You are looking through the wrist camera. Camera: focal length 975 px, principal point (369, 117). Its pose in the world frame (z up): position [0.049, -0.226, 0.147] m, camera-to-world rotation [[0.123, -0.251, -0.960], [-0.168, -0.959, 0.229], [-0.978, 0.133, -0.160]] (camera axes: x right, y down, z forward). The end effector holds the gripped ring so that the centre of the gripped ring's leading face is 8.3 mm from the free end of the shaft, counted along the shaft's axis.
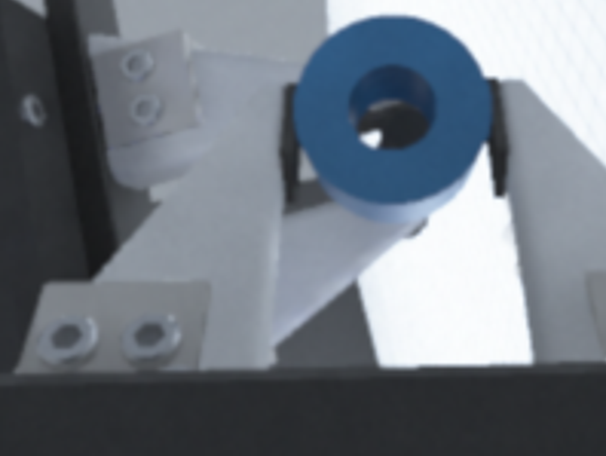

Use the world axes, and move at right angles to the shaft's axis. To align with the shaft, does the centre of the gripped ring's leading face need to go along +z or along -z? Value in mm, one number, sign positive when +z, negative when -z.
-2.8
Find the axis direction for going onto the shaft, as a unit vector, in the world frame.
[-0.99, 0.00, -0.15]
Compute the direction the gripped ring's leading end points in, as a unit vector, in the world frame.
[-0.99, 0.00, -0.15]
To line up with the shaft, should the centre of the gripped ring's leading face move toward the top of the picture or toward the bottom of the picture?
Up
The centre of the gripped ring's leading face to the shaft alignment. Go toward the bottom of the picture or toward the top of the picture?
Up
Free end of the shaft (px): (409, 130)
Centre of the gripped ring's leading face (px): (393, 137)
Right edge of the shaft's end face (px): (431, 129)
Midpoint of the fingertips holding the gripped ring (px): (392, 103)
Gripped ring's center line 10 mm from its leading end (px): (392, 122)
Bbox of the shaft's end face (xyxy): [387, 108, 431, 151]
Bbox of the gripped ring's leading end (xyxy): [307, 55, 479, 223]
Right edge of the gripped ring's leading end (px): (479, 137)
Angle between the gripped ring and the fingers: 54°
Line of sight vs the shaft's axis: 12°
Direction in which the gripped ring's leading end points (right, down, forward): [0.03, 0.23, 0.97]
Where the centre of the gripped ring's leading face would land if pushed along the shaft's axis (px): (393, 148)
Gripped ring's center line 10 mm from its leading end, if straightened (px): (392, 122)
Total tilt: 0°
